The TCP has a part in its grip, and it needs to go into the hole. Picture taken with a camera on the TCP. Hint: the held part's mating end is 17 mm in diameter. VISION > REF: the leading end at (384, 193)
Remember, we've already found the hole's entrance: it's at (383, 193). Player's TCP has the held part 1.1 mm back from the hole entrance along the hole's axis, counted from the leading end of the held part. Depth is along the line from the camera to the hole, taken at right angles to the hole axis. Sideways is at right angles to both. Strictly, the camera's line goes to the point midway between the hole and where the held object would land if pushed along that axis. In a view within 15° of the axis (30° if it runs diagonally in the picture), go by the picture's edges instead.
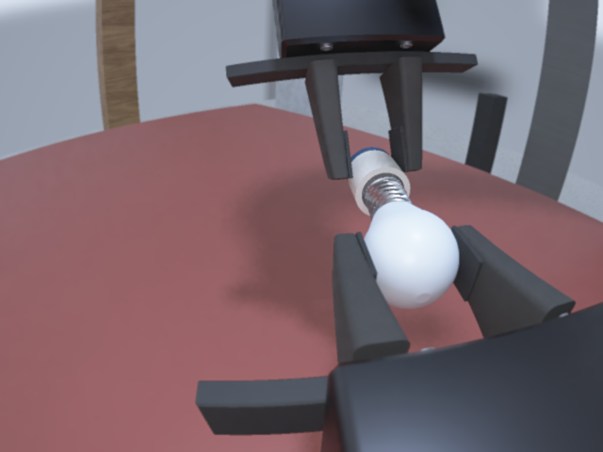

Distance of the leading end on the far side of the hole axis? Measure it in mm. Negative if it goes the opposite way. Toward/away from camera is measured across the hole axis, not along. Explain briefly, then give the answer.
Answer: Leading end at (384, 193), hole at (383, 193)
Gap along the axis ≈ 1.1 mm
Pushed straight in, it lands at (383, 191)
Its miss has a component of 1.0 px closer to the camera
Scale that way ≈ 2.04 px/mm
Offset = 1.0 / 2.04 = 0.5 mm
Answer: -0.5
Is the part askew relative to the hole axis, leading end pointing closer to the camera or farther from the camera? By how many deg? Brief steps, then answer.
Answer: Leading end at (384, 193)
50 mm back along its center line: (420, 290)
If it were straight, that would be at (430, 276)
The difference has a component of 7.9 px farther from the camera
At about 2.14 px/mm, that's 7.9 / 2.14 = 3.7 mm
Its tail end leans asin(3.7 / 50) = 4° that way, so its leading end points closer to the camera
Answer: 4° closer
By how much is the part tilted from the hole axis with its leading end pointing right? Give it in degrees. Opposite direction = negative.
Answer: 5
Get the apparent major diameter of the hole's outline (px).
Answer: 45
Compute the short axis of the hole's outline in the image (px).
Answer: 37
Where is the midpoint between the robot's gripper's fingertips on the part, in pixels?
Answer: (404, 249)
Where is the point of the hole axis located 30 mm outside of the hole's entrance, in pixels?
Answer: (407, 235)
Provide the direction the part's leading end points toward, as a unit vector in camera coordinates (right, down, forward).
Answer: [-0.04, -0.63, 0.78]
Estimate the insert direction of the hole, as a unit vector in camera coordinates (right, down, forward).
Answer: [-0.07, -0.53, 0.84]
